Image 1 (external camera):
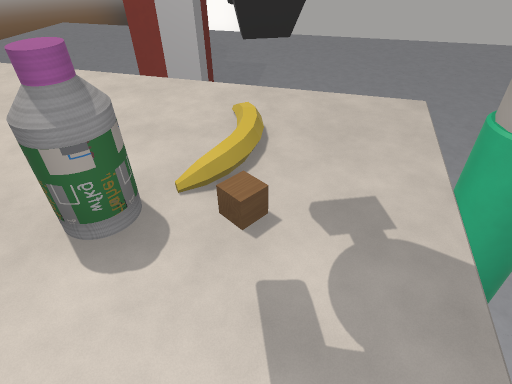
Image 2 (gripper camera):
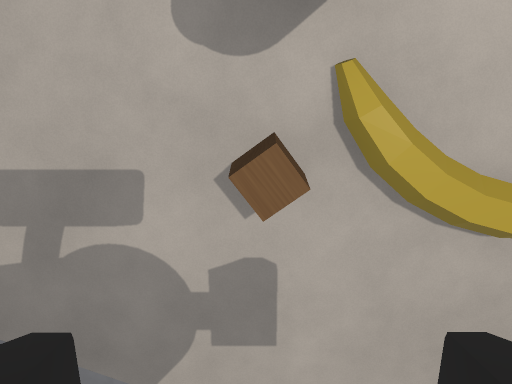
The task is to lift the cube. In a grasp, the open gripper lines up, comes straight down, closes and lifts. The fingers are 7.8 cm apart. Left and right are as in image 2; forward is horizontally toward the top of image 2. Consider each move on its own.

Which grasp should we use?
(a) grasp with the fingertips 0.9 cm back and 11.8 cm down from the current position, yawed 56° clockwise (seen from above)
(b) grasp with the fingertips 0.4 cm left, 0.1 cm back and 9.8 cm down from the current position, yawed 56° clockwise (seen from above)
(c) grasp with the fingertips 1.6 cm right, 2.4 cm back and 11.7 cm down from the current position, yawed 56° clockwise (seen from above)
(a)
